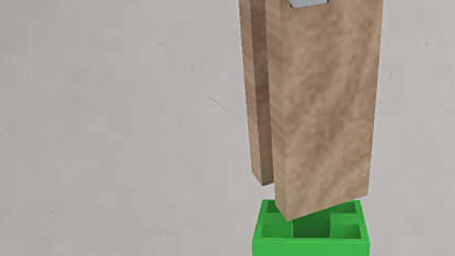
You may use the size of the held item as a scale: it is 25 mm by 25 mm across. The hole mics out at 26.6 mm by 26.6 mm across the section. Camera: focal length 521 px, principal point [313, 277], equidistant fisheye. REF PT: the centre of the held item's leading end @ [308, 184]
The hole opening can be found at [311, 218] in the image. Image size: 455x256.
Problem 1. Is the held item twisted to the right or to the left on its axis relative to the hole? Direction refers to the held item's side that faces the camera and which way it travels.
Right
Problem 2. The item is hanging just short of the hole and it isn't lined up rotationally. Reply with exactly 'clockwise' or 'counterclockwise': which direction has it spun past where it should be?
counterclockwise
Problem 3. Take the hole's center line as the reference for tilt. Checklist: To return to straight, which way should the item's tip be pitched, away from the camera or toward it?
The tip should be pitched 18° toward the camera.
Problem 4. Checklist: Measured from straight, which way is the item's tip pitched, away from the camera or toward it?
The tip is pitched 18° away from the camera.
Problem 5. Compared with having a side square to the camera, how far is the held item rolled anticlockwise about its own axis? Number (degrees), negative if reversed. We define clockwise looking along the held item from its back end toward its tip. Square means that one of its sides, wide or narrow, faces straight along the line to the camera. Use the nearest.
+27
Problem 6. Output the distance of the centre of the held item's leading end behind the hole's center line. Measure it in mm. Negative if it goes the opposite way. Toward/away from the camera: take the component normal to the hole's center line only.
+6.4
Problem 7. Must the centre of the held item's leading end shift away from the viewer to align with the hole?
No
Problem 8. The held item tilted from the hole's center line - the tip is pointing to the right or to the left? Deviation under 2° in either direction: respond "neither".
neither
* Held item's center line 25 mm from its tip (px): [307, 108]
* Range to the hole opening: 14.8 cm
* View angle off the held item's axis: 53°
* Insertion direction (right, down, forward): [-0.01, 0.87, 0.49]
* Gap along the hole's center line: 7.9 mm
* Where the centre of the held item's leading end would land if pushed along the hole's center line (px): [308, 209]
